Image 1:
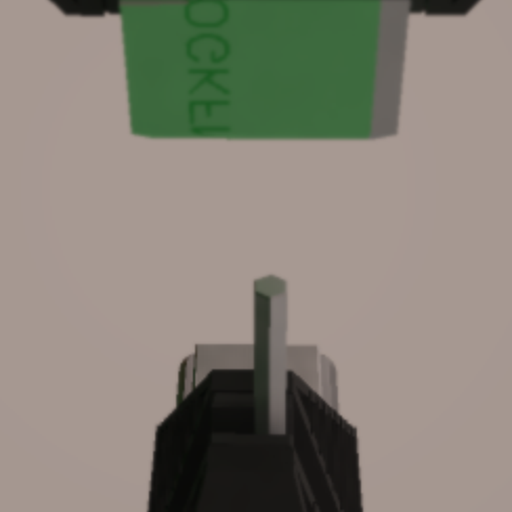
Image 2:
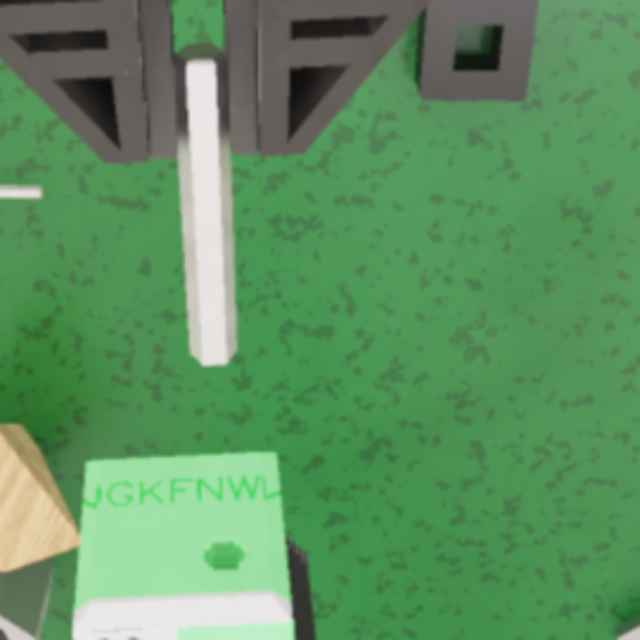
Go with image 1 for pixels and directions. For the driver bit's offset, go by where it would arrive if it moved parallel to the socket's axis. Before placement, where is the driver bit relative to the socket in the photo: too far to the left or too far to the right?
It's too far to the left.
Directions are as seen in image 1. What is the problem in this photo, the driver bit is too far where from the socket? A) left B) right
A
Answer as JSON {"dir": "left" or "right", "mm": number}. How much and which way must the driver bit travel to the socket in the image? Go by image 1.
{"dir": "right", "mm": 3.9}
